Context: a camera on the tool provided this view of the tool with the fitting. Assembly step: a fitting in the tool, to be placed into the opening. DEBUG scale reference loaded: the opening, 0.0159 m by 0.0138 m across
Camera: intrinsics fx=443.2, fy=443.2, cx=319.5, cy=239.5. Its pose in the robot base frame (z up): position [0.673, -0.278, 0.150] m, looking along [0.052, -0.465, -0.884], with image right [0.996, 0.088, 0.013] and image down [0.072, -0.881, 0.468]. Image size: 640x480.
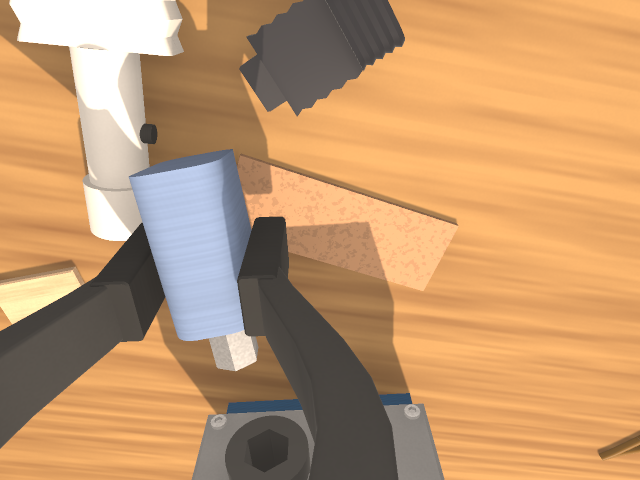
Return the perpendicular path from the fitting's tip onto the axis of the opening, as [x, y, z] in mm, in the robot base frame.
[8.4, 1.3, 17.8]
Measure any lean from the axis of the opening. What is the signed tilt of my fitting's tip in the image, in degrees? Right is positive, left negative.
4°
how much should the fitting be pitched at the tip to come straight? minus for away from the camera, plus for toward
-12°
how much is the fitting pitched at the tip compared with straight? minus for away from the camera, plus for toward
+12°
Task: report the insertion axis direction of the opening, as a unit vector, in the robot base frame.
[0.15, -0.99, 0.00]
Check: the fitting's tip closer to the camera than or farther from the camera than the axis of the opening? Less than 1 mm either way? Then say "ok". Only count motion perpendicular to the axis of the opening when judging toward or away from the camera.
Farther
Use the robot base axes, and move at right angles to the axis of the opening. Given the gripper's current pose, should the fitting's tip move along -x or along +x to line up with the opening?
+x
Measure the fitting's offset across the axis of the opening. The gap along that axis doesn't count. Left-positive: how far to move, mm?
-3.6 mm
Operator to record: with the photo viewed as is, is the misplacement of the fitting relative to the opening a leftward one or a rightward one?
Leftward
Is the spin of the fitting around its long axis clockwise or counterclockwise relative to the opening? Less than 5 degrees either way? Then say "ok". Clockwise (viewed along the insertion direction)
ok
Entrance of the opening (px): (266, 449)
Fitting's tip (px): (238, 358)
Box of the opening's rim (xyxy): [244, 430, 288, 471]
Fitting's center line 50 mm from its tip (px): (200, 216)
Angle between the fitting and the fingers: 99 degrees
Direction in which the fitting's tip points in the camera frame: [0.17, 0.94, 0.30]
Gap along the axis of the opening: 22.9 mm
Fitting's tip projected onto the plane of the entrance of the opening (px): (247, 407)
